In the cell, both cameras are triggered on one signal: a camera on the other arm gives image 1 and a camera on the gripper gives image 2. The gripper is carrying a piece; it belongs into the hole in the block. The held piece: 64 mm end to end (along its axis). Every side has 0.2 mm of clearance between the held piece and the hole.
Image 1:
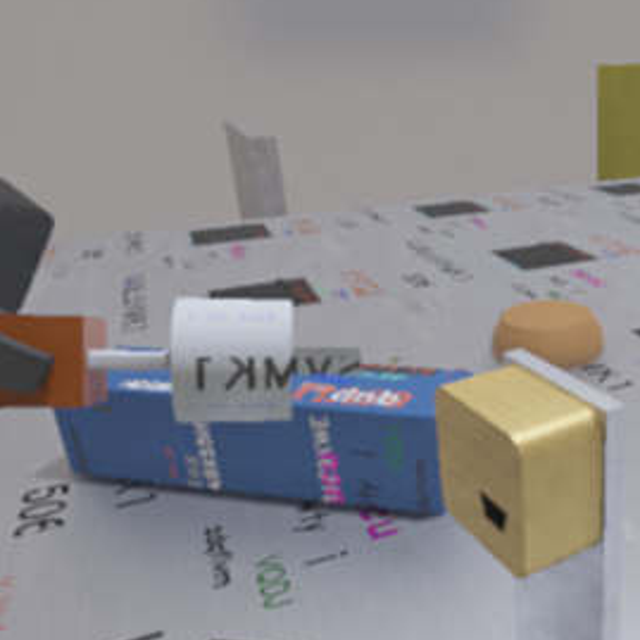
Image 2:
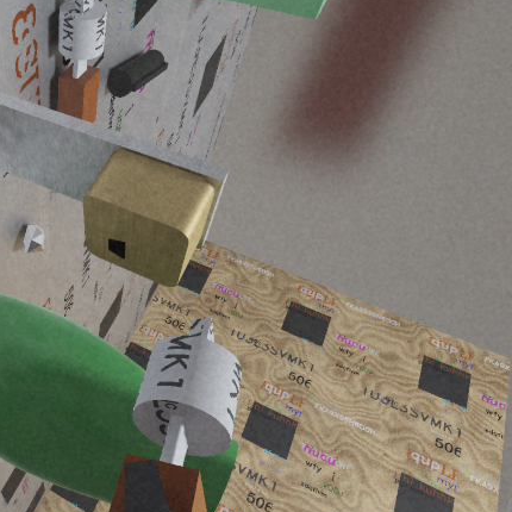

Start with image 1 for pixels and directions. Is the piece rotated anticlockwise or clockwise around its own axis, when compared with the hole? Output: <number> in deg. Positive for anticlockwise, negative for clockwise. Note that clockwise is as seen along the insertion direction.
18.7

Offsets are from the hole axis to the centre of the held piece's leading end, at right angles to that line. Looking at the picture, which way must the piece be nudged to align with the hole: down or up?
Down

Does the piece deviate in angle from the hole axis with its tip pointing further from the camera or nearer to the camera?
Nearer

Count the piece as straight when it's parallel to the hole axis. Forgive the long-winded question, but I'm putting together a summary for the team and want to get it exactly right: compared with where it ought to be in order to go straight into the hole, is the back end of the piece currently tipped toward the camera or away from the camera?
Away
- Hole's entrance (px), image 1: [493, 513]
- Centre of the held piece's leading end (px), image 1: [358, 360]
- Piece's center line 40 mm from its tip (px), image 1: [75, 360]
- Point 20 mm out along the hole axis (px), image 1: [389, 554]
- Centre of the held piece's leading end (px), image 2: [203, 328]
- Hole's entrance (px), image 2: [116, 247]
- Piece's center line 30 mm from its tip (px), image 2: [175, 446]
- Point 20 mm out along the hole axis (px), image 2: [83, 306]
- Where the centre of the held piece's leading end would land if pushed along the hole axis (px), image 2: [230, 270]
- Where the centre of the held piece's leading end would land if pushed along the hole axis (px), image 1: [449, 338]
